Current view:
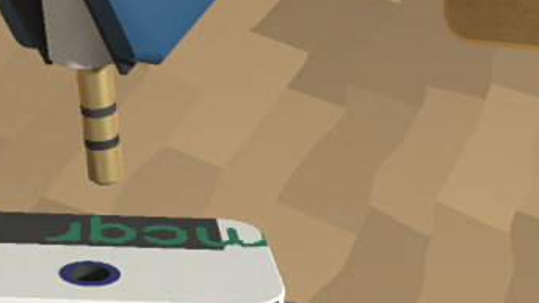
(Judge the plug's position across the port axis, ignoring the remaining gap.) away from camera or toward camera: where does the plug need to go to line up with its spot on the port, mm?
toward camera, 1 mm
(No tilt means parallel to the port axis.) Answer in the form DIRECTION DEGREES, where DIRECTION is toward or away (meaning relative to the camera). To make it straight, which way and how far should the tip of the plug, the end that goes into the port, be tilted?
toward 10.1
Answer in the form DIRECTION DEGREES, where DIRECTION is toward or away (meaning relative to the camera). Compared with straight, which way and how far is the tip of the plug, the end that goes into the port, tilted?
away 10.1
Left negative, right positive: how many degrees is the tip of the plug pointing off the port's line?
7.4°
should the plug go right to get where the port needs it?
no
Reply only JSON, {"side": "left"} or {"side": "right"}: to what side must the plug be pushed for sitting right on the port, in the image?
{"side": "left"}
